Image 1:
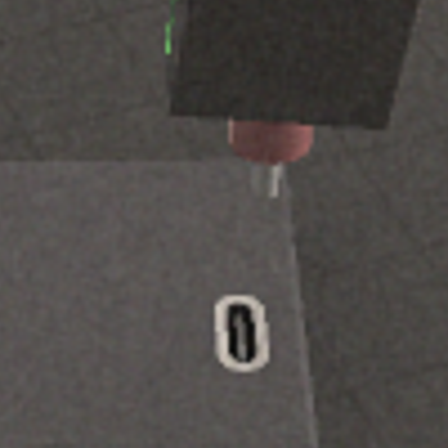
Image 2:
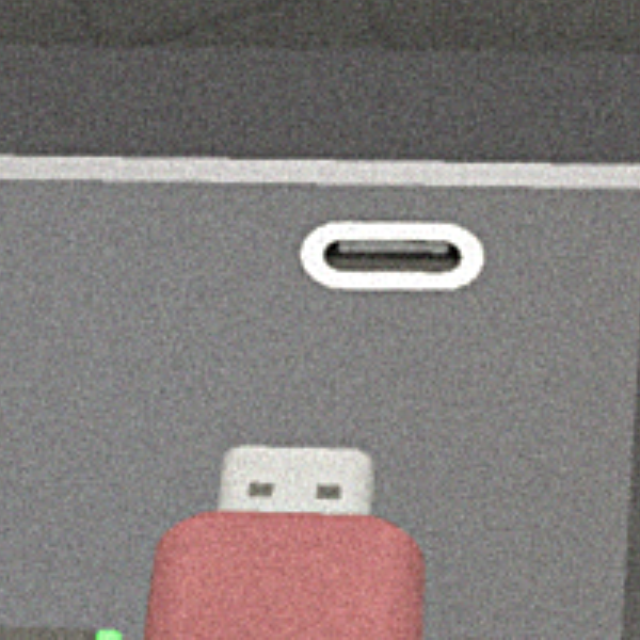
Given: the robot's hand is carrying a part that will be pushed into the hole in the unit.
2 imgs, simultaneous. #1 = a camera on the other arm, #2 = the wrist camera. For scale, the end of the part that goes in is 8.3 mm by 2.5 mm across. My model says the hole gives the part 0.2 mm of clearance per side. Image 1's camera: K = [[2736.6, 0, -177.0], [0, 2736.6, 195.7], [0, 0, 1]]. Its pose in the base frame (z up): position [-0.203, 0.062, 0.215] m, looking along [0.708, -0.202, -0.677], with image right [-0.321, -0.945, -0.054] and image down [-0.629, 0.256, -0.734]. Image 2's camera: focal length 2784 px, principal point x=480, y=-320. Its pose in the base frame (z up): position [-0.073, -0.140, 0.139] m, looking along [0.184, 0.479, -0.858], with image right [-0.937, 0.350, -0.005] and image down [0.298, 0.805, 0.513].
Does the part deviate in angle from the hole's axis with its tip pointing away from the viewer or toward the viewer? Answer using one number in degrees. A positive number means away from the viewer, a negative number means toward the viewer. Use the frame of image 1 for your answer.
0
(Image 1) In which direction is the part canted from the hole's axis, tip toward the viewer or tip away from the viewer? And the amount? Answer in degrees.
0°
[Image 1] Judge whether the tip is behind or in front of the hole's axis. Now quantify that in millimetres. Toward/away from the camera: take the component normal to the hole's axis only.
behind, 4.7 mm
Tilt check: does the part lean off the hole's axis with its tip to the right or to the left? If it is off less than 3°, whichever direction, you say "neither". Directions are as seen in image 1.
neither
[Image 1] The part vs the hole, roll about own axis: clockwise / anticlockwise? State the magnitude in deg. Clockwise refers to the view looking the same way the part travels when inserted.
clockwise, 1°
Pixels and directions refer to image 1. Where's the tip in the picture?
x=263, y=172
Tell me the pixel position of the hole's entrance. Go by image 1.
x=241, y=332
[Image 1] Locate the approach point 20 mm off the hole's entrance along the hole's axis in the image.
x=251, y=189
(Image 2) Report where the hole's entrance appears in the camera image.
x=392, y=255
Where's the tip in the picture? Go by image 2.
x=298, y=461
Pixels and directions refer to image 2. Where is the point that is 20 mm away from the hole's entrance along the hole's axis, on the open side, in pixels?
x=380, y=508
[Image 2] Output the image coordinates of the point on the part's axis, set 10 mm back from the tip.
x=286, y=606
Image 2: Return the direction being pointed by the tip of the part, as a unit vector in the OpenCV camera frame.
[0.01, -0.51, 0.86]
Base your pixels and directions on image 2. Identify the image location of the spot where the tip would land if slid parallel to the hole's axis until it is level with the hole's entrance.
x=316, y=235
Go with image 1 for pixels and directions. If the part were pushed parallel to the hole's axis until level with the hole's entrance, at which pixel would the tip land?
x=253, y=301
